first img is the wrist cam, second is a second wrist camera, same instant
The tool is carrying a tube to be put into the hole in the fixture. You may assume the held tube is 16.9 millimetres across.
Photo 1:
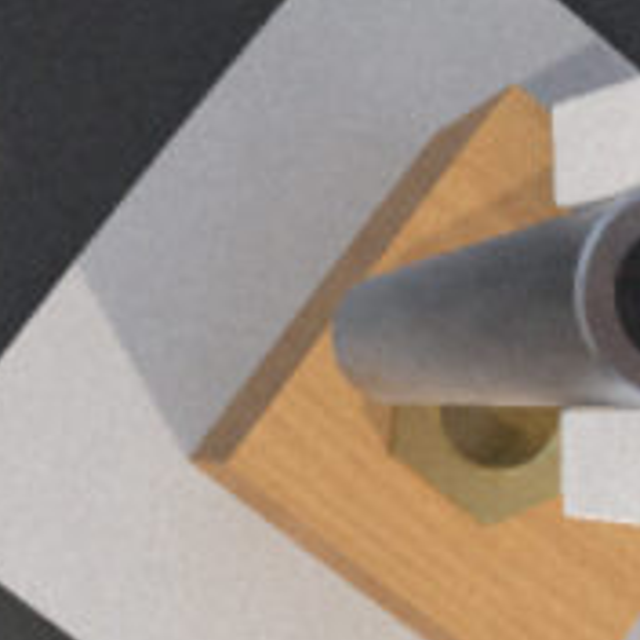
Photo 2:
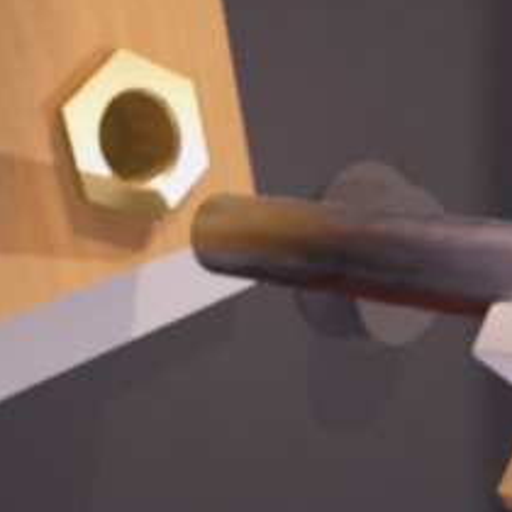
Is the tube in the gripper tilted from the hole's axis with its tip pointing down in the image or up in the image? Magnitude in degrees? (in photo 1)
Up, 1.3 deg
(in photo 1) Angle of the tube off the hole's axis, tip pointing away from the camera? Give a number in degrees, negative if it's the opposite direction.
0.8
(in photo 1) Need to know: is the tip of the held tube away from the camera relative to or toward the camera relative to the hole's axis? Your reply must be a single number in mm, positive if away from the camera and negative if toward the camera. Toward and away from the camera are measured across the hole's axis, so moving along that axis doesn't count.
-17.3
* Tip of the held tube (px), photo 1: (395, 337)
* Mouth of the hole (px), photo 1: (502, 404)
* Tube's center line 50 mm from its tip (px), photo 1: (519, 319)
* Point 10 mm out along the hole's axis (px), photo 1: (526, 403)
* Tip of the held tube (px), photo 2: (222, 234)
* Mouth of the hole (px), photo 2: (141, 138)
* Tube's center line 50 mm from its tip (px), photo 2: (424, 261)
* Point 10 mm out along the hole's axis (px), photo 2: (175, 141)
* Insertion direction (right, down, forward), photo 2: [-0.83, -0.17, 0.53]
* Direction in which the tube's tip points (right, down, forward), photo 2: [-0.85, -0.16, 0.51]
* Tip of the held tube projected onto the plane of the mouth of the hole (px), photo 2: (181, 227)
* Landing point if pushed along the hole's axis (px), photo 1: (372, 343)
